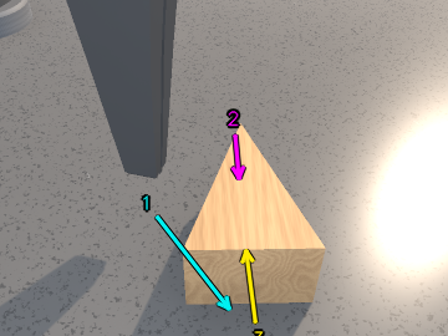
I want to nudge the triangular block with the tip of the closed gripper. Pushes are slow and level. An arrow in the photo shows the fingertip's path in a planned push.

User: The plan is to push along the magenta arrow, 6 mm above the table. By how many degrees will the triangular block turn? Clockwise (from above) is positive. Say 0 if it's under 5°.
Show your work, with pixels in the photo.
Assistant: The push goes from (235, 135) to (239, 177).
In the photo, it goes mostly down.
The center of mass is at (246, 227). Projected to the push's height, it's at (245, 246).
The push's line passes through the center of mass.
Pushing down, through the center of mass, slides it with almost no turn.
Answer: 0
